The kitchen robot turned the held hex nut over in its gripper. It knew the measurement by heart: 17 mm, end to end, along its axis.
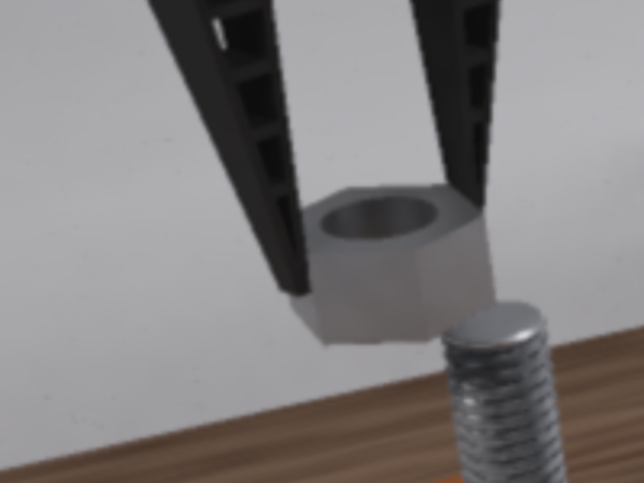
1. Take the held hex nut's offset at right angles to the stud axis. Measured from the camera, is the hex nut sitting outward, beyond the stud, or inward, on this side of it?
Inward

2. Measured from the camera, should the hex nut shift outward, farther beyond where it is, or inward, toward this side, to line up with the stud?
Outward

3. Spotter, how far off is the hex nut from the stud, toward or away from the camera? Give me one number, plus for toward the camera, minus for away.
+4.2 mm

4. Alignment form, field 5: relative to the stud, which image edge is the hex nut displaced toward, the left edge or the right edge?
Left edge
